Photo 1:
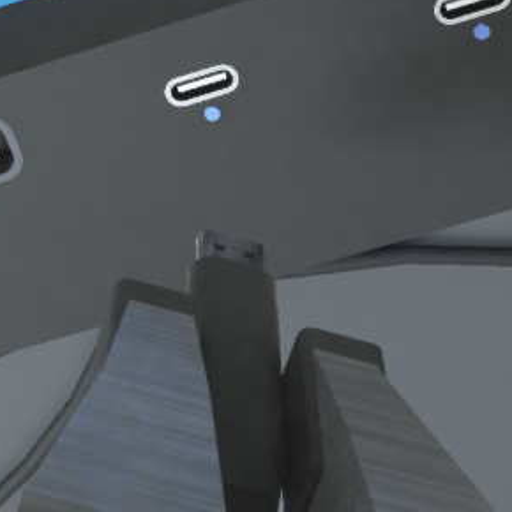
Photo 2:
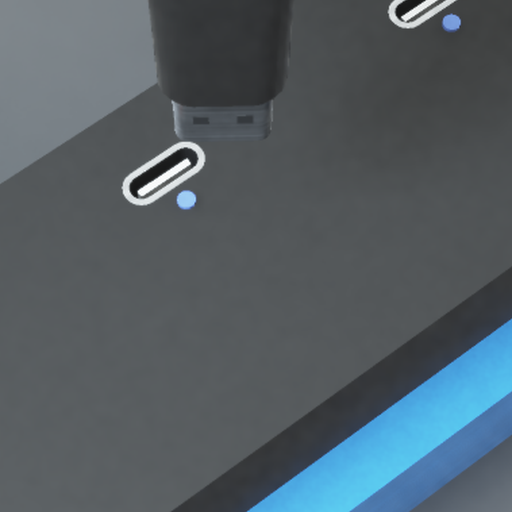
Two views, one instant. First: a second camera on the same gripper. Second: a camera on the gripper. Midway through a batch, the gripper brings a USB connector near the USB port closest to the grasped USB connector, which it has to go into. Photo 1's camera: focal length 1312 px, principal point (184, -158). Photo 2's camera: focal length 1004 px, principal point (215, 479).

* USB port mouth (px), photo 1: (201, 85)
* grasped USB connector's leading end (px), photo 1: (231, 243)
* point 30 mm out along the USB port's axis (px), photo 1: (197, 213)
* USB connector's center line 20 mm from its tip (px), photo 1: (232, 356)
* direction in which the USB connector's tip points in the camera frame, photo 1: [0.03, -0.29, 0.96]
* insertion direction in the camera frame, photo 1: [0.03, -0.29, 0.96]
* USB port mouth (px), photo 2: (163, 173)
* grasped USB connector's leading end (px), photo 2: (223, 130)
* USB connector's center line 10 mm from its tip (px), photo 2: (222, 53)
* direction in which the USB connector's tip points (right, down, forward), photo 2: [0.02, 0.25, 0.97]
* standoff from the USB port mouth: 21 mm
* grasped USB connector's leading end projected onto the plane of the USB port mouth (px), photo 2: (225, 244)
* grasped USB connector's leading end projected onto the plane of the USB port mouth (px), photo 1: (230, 153)
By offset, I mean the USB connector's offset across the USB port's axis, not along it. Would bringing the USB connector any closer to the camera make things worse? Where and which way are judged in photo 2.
Yes
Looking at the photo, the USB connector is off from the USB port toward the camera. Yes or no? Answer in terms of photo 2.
Yes
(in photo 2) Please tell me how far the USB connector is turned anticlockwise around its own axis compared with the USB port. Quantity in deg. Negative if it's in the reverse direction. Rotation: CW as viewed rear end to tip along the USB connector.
-36
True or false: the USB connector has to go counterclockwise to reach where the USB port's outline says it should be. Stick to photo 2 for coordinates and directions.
True.
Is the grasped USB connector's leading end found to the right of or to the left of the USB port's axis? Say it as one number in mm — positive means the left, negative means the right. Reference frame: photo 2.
-6
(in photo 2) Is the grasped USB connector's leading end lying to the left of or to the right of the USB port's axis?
right
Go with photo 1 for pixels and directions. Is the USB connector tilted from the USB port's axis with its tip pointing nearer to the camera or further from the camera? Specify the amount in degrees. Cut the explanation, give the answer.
0°
